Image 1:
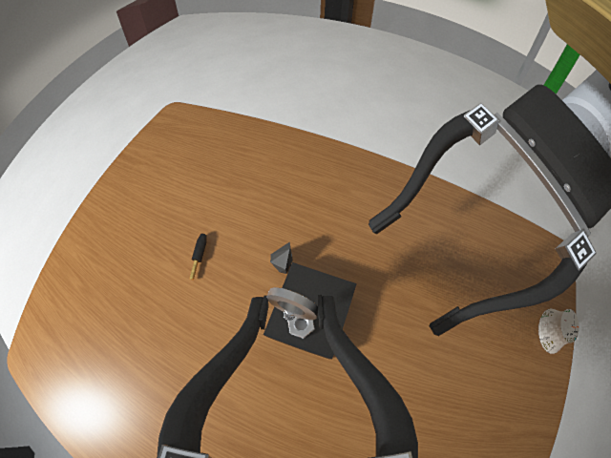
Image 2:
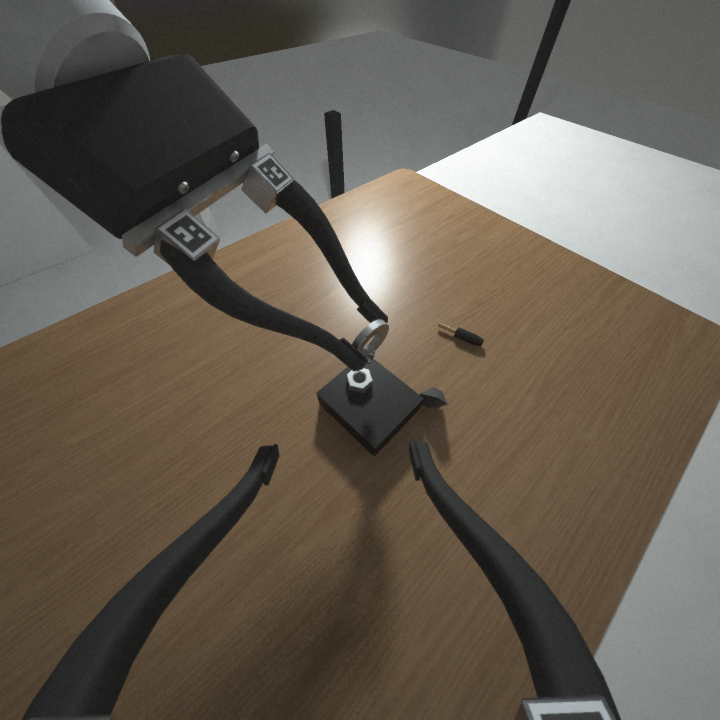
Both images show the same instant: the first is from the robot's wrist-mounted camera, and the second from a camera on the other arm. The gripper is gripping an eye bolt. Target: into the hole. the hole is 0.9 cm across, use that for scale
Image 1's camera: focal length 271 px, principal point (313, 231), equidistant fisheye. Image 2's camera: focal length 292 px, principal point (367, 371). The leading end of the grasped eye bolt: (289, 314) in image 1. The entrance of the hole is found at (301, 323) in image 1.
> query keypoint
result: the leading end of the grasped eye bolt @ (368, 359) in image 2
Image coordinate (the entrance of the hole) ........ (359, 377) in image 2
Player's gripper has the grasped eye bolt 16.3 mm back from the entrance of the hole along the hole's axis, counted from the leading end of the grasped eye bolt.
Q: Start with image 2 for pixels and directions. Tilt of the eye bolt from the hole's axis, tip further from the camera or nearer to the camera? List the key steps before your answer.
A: If it were straight, the eye bolt would be seen about 34° from end-on
It's seen about 26° from end-on
Its upper end leans 34 - 26 = 8° nearer to the camera, so its tip points further from the camera
=> further
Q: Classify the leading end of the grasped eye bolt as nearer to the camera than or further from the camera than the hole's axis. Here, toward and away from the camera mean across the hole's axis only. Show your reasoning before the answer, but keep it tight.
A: Tip at (368, 359), hole at (359, 377)
Gap along the axis ≈ 16.3 mm
Pushed straight in, it lands at (368, 371)
Its miss has a component of 5.7 px further from the camera
Scale that way ≈ 1.15 px/mm
Offset = 5.7 / 1.15 = 5.0 mm
=> further
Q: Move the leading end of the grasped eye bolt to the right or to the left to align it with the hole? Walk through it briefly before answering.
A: Tip at (368, 359), hole at (359, 377)
Gap along the axis ≈ 16.3 mm
Pushed straight in, it lands at (368, 371)
Its miss has a component of 8.7 px to the right
Scale that way ≈ 1.34 px/mm
Offset = 8.7 / 1.34 = 6.5 mm
=> left
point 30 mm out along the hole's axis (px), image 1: (300, 317)
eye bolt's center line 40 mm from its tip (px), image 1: (294, 297)
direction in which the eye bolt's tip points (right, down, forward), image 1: [-0.15, 0.51, 0.85]
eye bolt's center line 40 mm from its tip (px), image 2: (370, 328)
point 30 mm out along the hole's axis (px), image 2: (359, 353)
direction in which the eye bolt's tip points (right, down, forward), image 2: [-0.02, 0.41, 0.91]
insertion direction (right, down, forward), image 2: [-0.02, 0.53, 0.85]
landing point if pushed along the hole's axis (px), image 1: (290, 318)
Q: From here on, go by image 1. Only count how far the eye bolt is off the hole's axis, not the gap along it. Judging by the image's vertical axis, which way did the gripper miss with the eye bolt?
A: Up
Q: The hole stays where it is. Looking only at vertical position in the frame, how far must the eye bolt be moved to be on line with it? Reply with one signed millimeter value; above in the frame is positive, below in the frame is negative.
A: -3.8 mm
